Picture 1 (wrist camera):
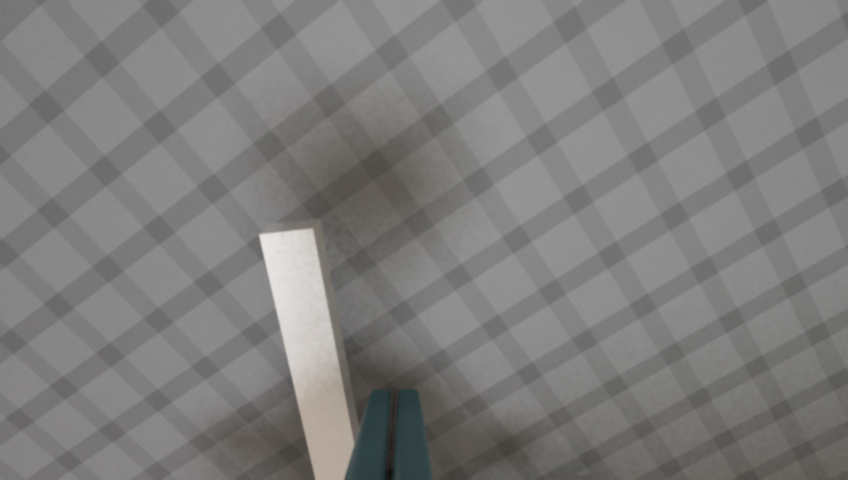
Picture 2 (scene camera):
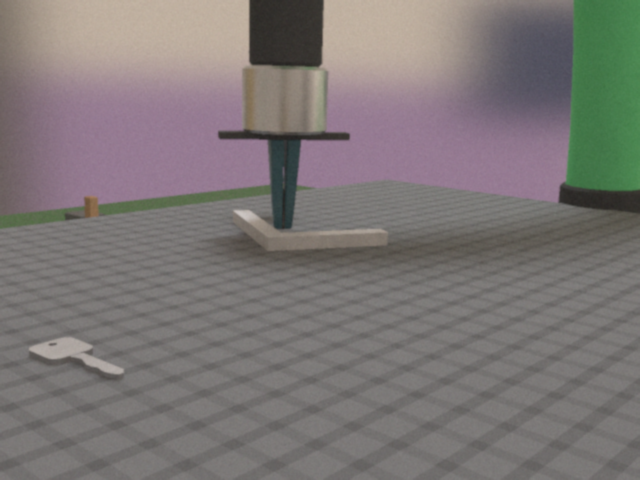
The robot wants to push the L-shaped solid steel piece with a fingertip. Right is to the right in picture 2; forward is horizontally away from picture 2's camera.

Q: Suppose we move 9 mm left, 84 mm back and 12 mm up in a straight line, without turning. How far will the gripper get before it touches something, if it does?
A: About 15 mm
